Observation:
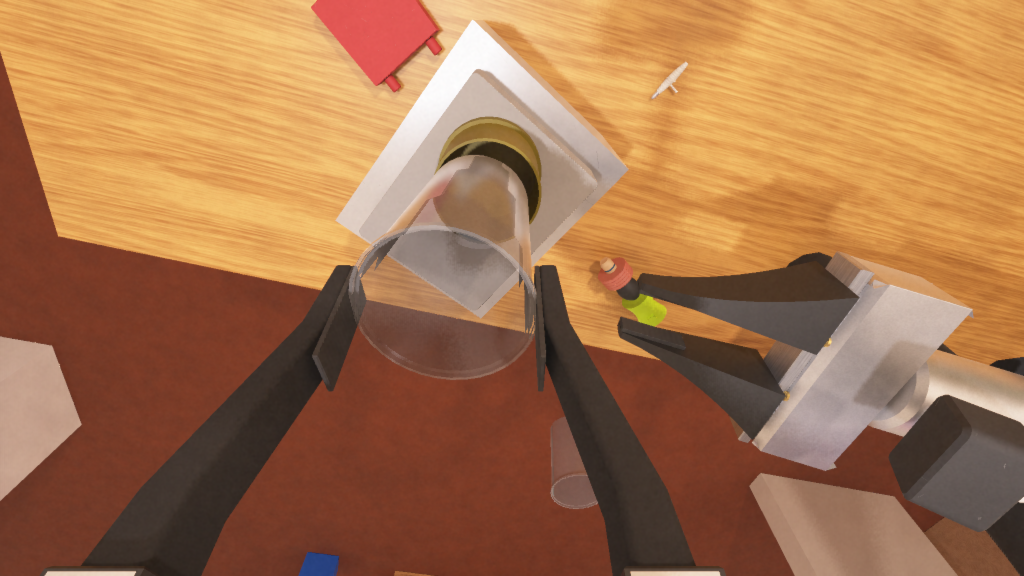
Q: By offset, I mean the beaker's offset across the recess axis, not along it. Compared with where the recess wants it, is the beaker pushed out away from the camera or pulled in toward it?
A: Pushed out
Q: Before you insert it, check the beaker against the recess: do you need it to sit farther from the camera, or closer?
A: Closer
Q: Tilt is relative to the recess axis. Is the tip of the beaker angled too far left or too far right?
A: Too far right
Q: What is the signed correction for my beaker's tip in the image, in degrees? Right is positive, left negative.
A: -3°
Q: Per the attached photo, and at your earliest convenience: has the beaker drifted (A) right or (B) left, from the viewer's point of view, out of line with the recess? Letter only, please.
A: B
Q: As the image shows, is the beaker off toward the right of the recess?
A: No
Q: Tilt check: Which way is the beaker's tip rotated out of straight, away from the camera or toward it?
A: The tip is rotated 3° toward the camera.
